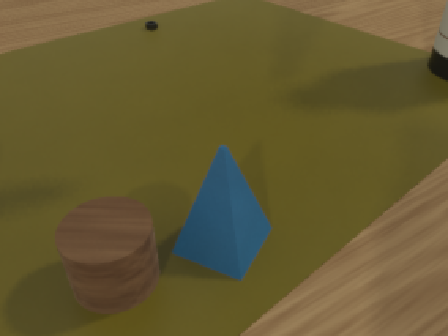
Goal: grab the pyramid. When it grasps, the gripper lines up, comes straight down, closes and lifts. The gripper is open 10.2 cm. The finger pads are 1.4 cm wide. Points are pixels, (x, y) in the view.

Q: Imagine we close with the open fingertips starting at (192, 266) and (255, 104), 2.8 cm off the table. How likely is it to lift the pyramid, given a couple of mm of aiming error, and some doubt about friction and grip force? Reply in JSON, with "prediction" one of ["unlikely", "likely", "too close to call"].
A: {"prediction": "likely"}
